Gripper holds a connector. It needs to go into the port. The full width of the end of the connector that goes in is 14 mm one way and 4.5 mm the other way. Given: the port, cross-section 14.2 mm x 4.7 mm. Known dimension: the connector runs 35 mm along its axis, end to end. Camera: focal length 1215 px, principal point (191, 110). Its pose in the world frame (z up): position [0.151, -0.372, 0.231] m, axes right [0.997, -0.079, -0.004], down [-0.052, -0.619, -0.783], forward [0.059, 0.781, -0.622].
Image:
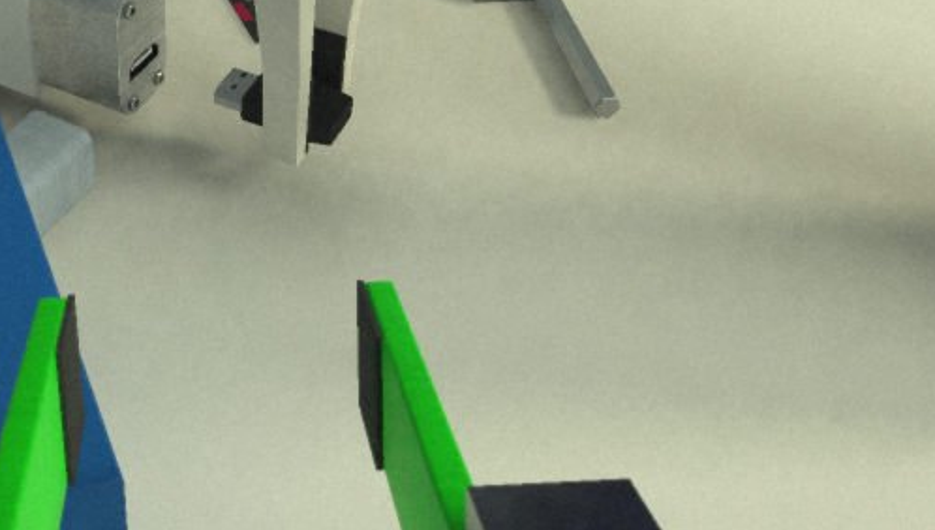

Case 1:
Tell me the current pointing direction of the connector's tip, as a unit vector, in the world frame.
[-0.84, 0.54, 0.02]
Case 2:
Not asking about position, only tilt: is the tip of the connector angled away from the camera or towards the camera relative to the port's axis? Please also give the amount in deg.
2.1° towards
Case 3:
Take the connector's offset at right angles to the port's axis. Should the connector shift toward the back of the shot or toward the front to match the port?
Toward the front
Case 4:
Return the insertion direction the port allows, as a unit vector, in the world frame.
[-0.82, 0.57, 0.00]
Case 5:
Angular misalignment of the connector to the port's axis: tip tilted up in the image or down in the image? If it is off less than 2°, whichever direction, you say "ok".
ok
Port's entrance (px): (144, 60)
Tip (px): (224, 82)
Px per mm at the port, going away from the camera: 1.6
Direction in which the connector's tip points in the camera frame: [-0.88, -0.30, 0.36]
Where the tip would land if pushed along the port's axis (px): (150, 57)
